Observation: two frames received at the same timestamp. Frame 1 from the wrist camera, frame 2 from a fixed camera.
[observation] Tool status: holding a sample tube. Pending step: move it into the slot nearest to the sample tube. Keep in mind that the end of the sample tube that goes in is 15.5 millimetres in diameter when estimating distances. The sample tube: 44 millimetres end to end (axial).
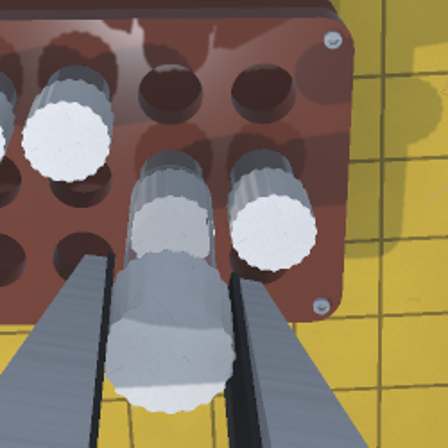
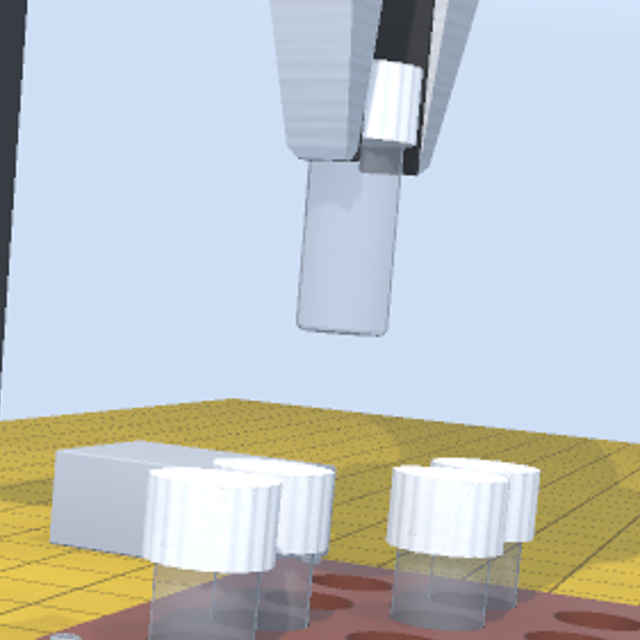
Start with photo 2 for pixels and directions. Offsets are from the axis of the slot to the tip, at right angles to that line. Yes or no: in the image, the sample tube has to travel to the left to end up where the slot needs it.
Yes

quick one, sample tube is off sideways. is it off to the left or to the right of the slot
to the right
